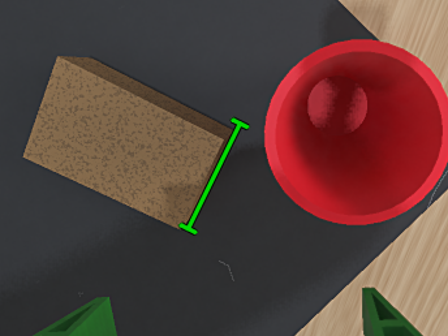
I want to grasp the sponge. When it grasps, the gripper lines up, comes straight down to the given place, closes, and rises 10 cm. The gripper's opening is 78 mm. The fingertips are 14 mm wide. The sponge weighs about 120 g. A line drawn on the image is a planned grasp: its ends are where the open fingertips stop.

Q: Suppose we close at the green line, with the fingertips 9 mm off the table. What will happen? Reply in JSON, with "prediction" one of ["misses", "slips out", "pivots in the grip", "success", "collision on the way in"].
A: {"prediction": "success"}
